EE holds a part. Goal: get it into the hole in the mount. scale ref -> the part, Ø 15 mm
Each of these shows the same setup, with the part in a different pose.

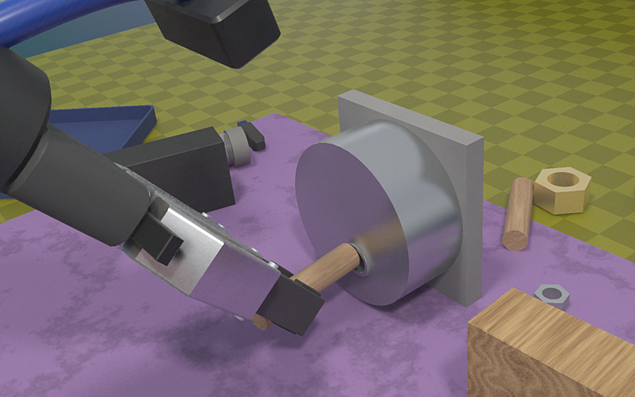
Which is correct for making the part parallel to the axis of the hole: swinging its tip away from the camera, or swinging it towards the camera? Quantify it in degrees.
4° towards
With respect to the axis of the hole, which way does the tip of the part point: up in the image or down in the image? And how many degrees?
4° up
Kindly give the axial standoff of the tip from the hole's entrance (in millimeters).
1

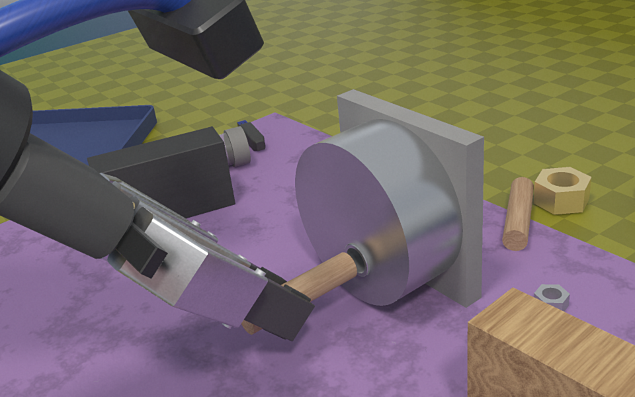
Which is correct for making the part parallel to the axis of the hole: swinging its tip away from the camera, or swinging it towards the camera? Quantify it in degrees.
0°
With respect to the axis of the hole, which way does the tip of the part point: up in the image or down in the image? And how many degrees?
0°
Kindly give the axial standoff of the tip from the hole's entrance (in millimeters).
5

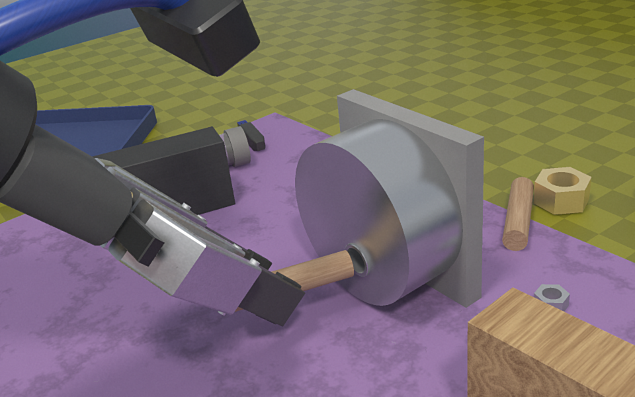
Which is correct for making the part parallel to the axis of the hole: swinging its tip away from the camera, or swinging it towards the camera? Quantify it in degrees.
14° away
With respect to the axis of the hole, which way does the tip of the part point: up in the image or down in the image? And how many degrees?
12° down
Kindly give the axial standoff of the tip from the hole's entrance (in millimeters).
3

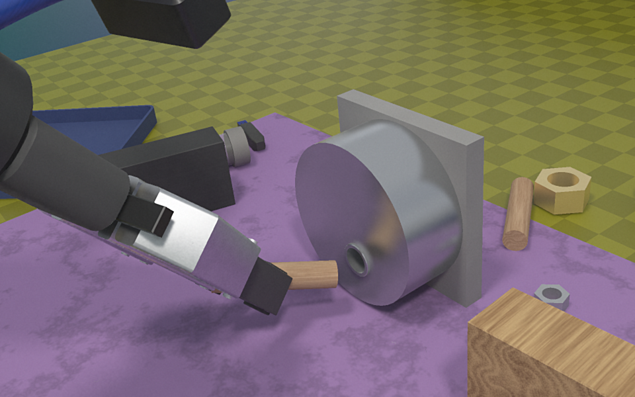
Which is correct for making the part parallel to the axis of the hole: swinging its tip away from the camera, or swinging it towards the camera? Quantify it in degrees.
15° away
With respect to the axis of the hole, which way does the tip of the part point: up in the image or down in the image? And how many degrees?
26° down
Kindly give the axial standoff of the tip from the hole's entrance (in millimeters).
13

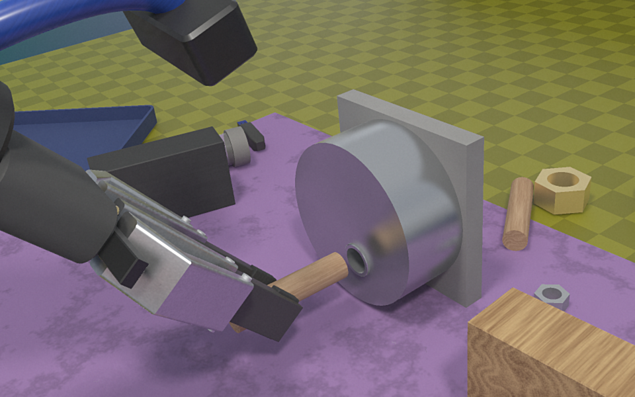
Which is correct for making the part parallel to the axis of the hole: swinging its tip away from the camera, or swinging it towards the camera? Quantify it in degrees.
2° away
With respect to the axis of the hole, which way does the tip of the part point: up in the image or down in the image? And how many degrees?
2° down
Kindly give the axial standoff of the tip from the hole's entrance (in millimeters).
11

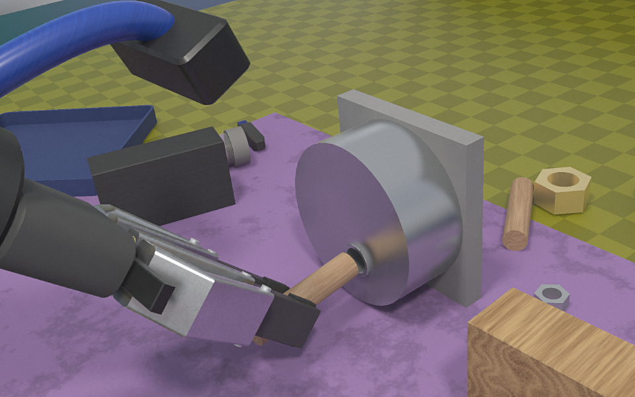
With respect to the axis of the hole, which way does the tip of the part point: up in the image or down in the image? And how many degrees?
6° up
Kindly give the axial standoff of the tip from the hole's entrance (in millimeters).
5

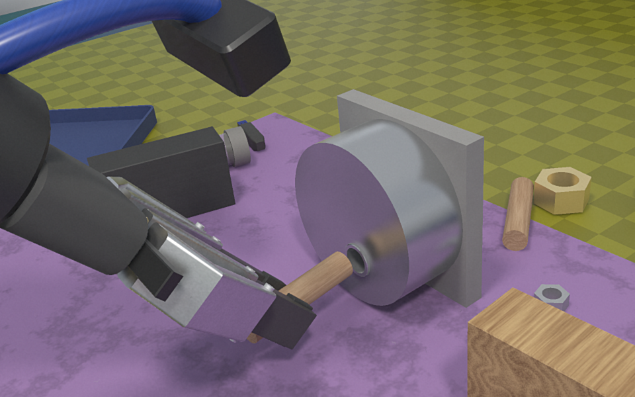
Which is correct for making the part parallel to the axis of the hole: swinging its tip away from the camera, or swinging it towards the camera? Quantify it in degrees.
2° towards
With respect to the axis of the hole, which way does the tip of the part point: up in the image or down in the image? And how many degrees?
5° up
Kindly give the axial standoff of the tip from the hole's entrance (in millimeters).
8
